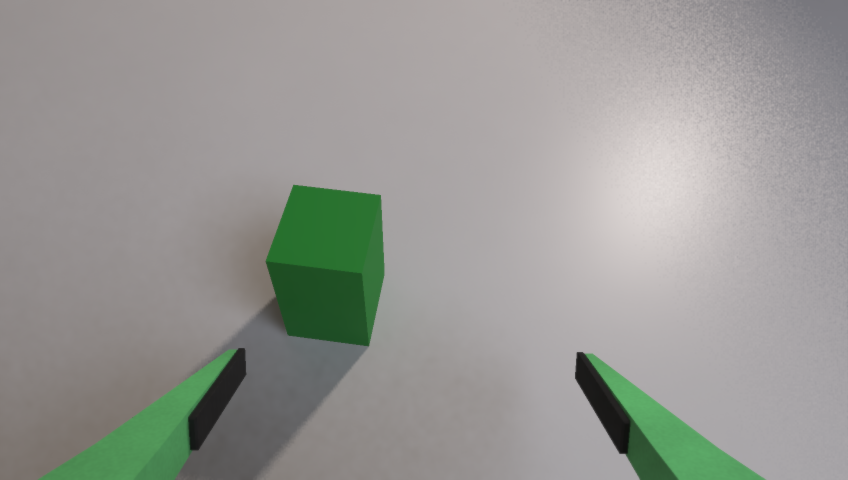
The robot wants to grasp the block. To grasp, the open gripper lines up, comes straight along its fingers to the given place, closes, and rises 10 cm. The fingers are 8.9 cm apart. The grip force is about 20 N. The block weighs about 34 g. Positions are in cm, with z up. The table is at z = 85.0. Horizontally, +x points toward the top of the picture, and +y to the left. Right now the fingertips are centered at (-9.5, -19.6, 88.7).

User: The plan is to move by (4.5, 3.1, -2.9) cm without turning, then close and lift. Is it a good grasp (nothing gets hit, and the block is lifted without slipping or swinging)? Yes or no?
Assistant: Yes

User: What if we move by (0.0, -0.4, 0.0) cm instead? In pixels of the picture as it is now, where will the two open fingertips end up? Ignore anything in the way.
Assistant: (261, 361) and (590, 364)
